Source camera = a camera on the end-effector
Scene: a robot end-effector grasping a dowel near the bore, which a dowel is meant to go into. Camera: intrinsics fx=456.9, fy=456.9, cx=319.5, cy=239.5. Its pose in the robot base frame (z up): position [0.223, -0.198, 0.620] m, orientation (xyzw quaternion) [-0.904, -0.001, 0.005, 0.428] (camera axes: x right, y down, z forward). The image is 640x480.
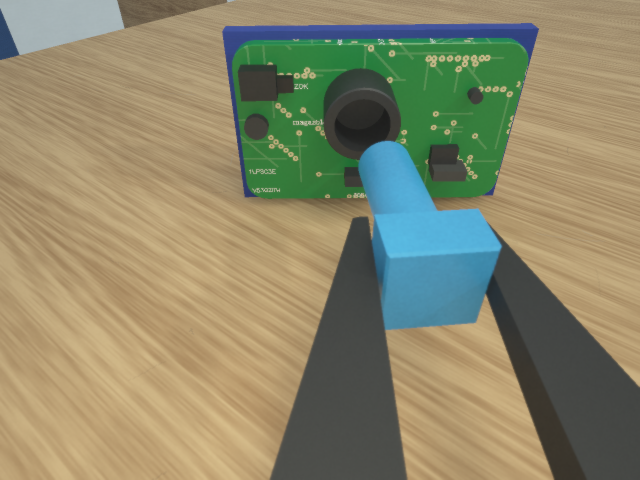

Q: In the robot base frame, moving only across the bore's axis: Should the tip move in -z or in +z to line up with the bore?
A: +z
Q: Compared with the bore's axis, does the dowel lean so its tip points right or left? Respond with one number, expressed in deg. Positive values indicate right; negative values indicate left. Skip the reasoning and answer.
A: -5
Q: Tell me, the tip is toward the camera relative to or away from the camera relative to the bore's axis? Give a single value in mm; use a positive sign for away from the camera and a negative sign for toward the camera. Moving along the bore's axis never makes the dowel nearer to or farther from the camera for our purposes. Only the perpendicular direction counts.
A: 3
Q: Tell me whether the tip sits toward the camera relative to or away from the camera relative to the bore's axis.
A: away
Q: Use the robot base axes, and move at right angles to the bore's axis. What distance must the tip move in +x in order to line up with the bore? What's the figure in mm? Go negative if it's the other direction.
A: -4
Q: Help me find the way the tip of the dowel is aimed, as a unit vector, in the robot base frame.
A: [-0.10, 0.99, 0.01]
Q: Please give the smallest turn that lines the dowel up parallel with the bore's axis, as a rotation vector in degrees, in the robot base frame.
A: [0, 0, -6]
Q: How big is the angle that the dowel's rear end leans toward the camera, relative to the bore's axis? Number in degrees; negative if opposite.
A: -2
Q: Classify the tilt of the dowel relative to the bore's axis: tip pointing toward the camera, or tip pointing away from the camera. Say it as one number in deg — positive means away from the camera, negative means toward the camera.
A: -2
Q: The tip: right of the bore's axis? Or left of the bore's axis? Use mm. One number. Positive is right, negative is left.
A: 4
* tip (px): (384, 164)
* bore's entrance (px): (362, 126)
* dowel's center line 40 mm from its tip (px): (430, 279)
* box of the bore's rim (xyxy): [334, 99, 390, 151]
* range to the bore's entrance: 12.8 cm
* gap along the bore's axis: 17 mm
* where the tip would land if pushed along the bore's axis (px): (377, 133)
